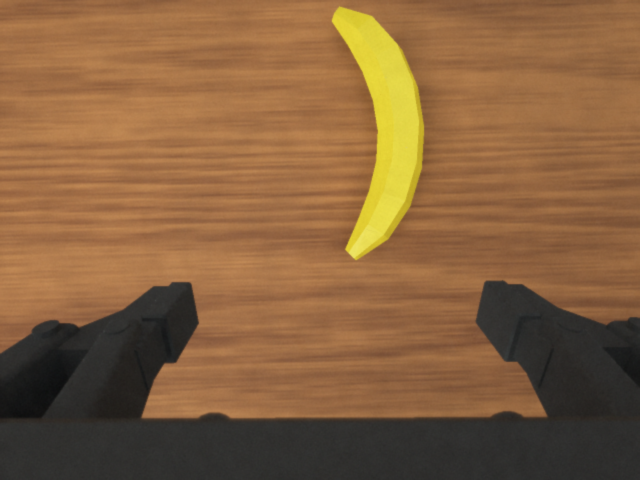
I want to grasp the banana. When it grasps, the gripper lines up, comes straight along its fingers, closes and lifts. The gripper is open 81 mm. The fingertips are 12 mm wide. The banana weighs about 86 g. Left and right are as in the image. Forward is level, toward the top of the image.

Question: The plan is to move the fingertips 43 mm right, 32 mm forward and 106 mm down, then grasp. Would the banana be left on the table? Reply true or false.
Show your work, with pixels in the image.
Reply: Open fingertips: [332, 210] and [461, 209]
Their height above the table: 33 mm
Way in: clear.
Between the pads: nothing. They close 7 mm short of it.
Answer: true

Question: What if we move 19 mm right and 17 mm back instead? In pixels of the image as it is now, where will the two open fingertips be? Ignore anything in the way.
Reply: [262, 360] and [543, 358]

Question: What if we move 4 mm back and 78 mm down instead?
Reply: [254, 274] and [404, 273]

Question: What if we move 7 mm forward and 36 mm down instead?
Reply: [231, 263] and [433, 262]
